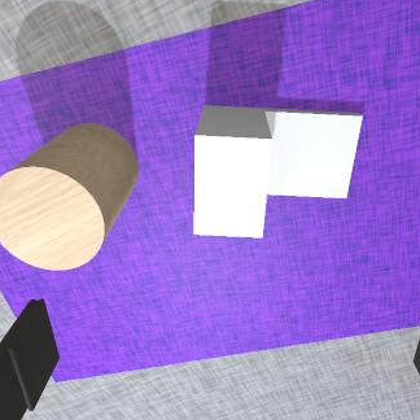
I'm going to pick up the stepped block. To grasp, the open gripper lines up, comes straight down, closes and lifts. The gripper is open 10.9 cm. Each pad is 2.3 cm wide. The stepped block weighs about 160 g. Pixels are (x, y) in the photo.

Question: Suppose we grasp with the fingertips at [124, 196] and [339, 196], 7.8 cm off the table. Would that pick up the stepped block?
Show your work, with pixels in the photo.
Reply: Way in: clear.
Between the pads: nothing. They close 0.8 cm short of it.
Answer: No.
